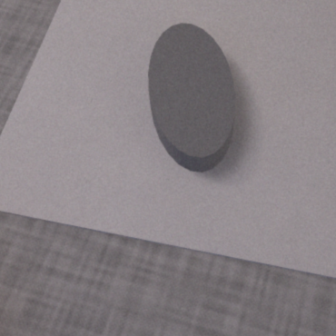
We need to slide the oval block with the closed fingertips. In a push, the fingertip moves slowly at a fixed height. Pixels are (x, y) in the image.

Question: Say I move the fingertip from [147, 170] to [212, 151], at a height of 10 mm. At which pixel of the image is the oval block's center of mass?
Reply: [191, 93]

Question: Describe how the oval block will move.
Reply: It slides, and turns counterclockwise by about 30° (seen from above).
